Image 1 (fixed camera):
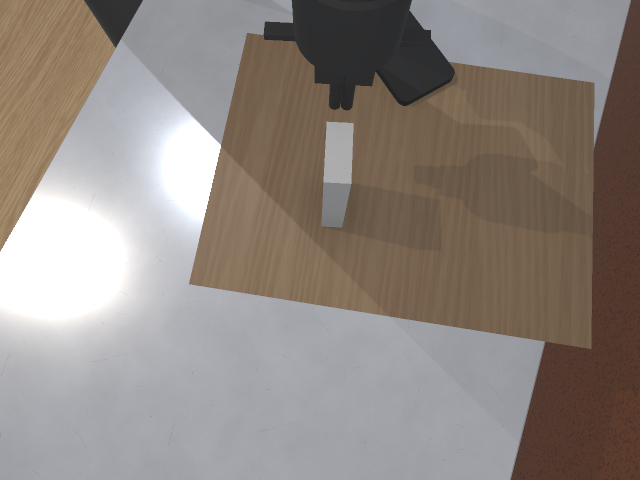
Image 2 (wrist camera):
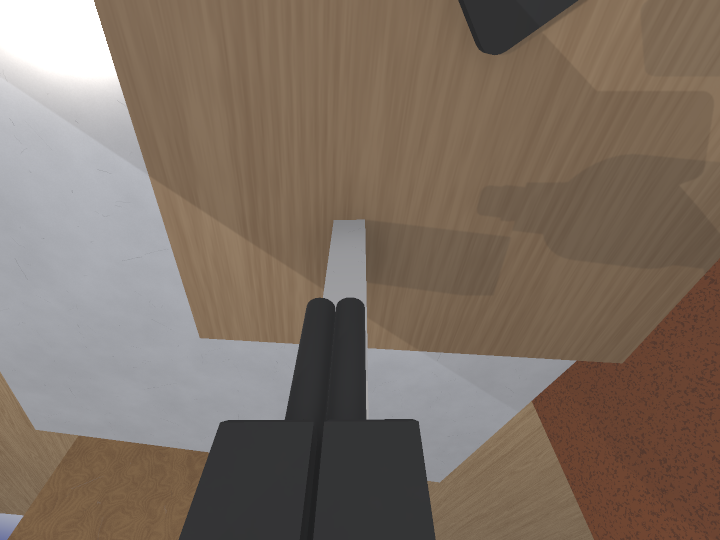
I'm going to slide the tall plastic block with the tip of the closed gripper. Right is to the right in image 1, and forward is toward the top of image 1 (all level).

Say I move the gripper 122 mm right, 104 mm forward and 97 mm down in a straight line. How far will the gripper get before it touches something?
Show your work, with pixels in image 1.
Path of the gripper's tip: [340, 99] to [445, 64]
Height above the table: 120 mm to 22 mm
Nothing is in the way.
Answer: All the way
